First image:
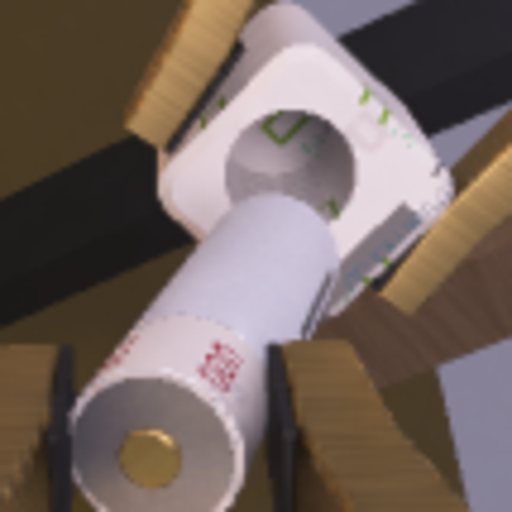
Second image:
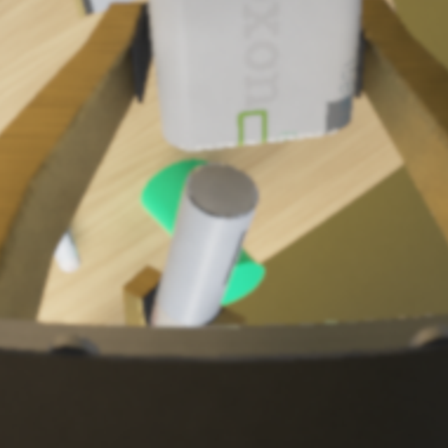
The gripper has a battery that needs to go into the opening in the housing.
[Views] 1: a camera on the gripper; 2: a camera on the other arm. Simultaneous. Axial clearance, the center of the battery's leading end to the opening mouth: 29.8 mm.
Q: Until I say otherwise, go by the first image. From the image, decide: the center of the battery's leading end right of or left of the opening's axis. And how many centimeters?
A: 0.54 cm left

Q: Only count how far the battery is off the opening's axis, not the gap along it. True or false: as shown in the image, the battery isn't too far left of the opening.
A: False

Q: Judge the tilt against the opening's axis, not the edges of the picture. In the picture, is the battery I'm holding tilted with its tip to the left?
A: No

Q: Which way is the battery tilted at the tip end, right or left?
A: Right

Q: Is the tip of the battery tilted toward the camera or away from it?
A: away

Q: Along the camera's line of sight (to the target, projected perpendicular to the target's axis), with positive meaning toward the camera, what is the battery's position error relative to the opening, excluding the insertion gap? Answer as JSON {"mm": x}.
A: {"mm": -1.6}

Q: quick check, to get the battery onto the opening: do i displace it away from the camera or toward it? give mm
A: toward the camera, 1.6 mm

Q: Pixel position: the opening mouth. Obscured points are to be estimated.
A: [290, 174]

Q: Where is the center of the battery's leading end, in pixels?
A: [274, 256]

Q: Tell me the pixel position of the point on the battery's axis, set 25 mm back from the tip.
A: [237, 317]

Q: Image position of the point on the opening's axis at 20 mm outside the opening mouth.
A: [302, 214]

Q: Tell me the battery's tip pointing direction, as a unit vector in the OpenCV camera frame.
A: [0.29, -0.39, 0.87]

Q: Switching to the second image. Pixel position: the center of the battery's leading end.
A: [222, 189]

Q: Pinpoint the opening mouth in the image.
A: [228, 99]

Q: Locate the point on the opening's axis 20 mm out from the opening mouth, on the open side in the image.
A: [231, 172]

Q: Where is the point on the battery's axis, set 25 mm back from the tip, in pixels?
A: [204, 249]

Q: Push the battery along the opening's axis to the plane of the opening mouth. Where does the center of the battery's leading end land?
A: [218, 86]

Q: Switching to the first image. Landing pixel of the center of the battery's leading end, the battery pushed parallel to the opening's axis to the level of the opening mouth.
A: [260, 191]
